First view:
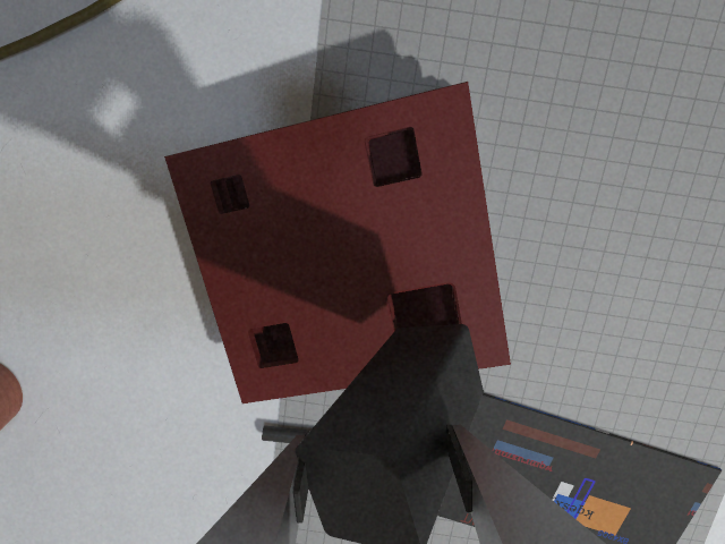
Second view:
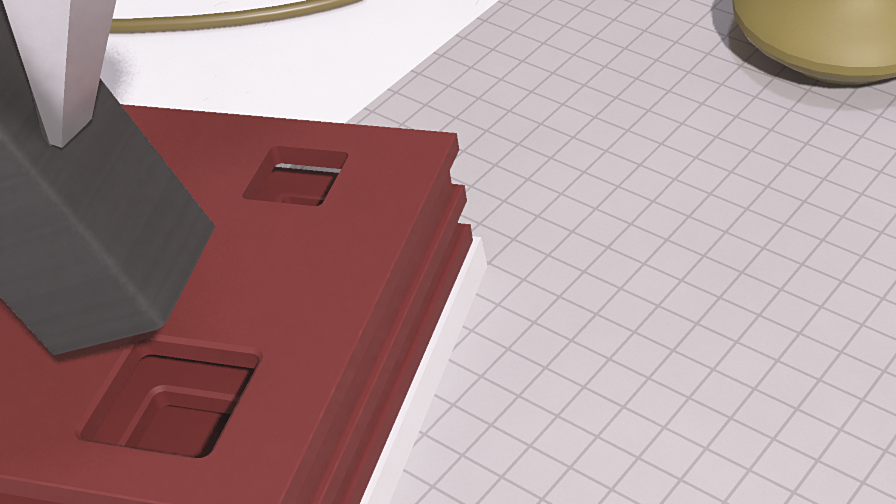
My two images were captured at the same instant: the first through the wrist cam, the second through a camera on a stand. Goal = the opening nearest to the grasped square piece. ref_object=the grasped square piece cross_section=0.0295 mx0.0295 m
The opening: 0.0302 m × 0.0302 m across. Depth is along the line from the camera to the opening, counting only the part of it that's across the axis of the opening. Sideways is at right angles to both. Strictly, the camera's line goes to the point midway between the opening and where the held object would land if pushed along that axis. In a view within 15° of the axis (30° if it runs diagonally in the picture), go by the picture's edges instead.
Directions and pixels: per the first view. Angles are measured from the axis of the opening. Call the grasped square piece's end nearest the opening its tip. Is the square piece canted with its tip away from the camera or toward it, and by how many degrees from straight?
Tip toward the camera, 4°

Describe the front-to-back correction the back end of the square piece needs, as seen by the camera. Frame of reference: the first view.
Leaning toward the camera

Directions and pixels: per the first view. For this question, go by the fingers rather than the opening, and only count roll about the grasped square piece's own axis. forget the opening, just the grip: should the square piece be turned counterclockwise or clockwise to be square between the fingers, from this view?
clockwise

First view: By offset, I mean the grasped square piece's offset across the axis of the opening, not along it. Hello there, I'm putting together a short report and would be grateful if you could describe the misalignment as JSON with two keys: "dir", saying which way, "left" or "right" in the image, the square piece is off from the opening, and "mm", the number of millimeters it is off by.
{"dir": "right", "mm": 3.3}

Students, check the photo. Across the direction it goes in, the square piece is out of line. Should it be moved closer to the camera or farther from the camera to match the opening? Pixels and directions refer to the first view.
Closer

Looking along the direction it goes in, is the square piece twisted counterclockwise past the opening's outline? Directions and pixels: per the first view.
Yes.

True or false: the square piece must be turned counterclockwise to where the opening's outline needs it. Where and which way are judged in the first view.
False

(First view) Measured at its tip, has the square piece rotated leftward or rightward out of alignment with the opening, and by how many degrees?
Rightward, 22°

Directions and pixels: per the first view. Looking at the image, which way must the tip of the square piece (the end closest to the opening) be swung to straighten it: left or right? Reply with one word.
left

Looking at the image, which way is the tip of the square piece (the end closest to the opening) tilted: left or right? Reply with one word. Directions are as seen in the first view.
right
